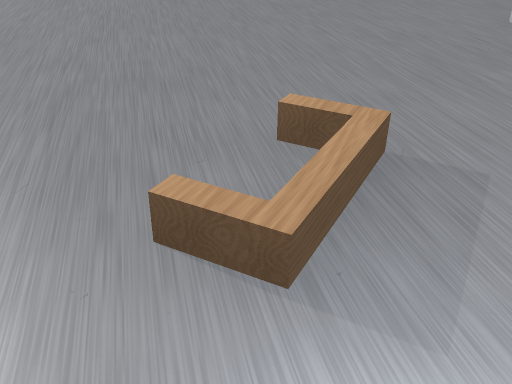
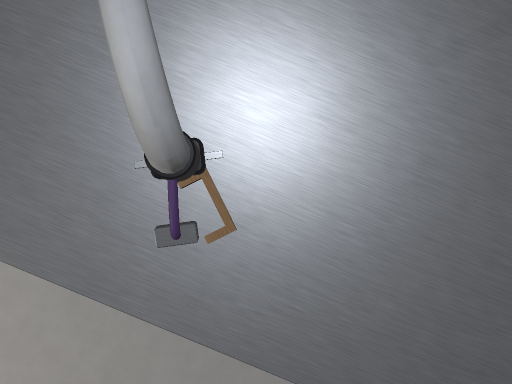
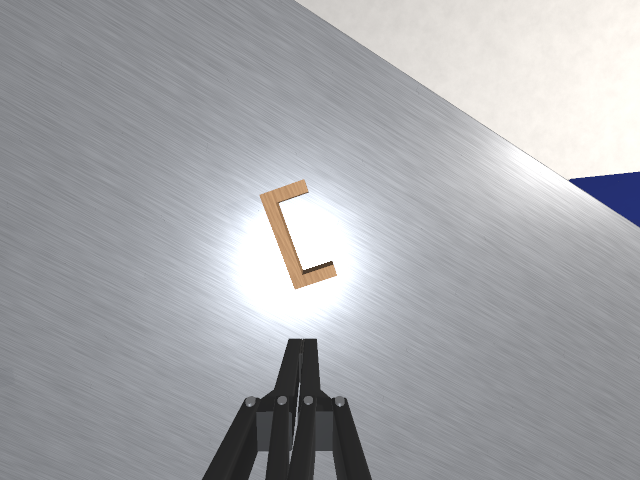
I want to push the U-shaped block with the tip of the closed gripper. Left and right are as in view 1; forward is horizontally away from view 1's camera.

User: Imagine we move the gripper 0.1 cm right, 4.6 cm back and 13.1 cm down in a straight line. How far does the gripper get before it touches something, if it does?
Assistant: All the way
